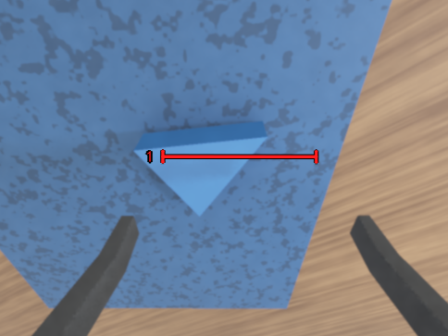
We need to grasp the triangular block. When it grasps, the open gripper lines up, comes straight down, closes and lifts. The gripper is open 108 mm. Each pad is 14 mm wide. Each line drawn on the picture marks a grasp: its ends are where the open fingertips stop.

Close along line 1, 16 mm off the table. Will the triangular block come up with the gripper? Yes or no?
No
